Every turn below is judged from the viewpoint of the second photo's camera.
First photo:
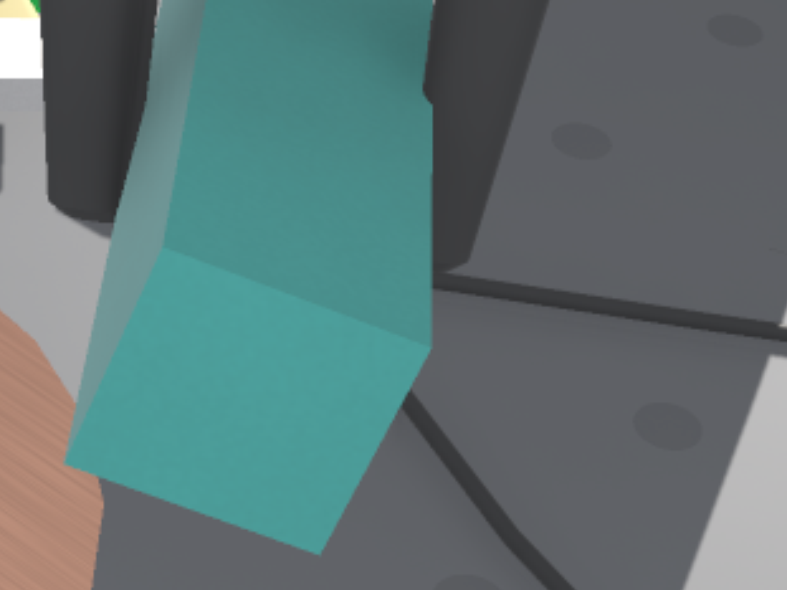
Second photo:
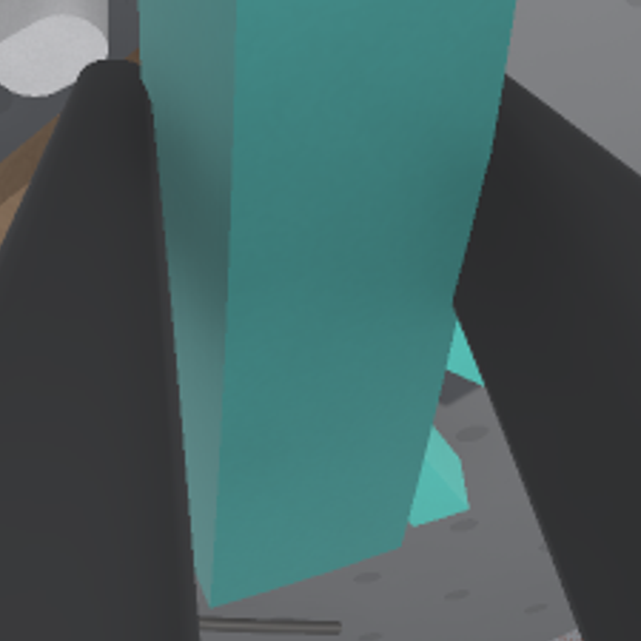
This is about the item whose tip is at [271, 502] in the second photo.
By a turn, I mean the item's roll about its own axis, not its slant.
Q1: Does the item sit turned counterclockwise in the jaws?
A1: yes

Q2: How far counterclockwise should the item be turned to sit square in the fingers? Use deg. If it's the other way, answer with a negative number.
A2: -16
